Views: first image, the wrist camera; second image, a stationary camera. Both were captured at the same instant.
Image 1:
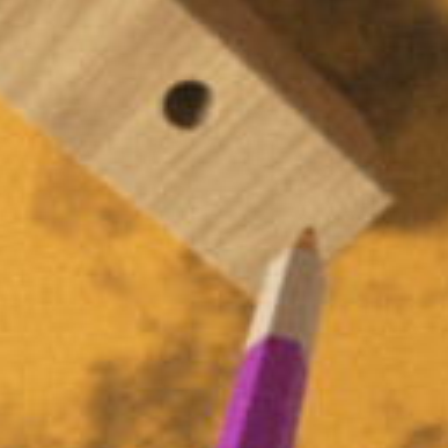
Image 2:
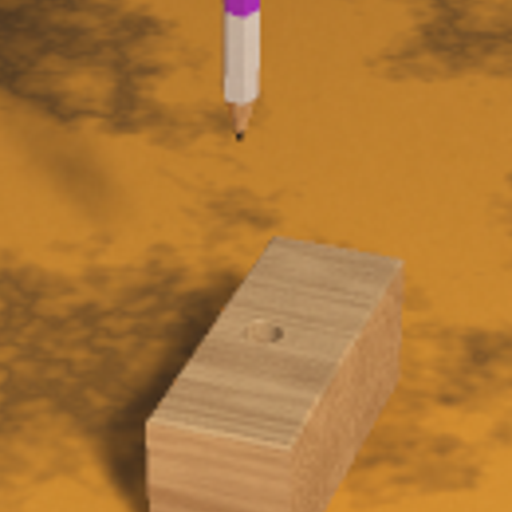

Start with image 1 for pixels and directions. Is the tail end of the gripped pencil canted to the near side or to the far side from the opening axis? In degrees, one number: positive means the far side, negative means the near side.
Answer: -9
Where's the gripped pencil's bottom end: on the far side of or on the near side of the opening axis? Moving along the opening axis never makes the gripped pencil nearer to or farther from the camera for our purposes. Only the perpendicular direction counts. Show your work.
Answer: Image 1: leading end at (309, 229), opening at (189, 105)
Image 2: leading end at (239, 141), opening at (262, 332)
Let g be the gap along the axis, d the offset away from image 1's camera, and s the offset to the right in image 1
s ≈ 13.9 mm
In image 1 it looks 20.1 mm out along the axis: 0.42 g + 0.9 d - 0.07 s = 20.1
In image 2 it looks 41.6 mm out along the axis: 0.84 g + 0.33 d + 0.43 s = 41.6
Solving: g = 40.7 mm, d = 4.4 mm
Answer: Far side
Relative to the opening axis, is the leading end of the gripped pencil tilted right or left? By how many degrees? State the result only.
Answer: Right, 13 degrees
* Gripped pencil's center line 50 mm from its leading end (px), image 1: (263, 413)
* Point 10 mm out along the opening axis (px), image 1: (194, 132)
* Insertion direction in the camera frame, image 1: [-0.11, -0.64, 0.76]
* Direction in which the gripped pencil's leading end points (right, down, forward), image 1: [0.15, -0.56, 0.82]
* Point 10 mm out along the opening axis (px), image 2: (262, 294)
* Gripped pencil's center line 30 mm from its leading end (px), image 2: (240, 36)
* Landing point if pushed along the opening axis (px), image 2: (240, 300)
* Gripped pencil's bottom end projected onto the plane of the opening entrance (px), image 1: (273, 108)
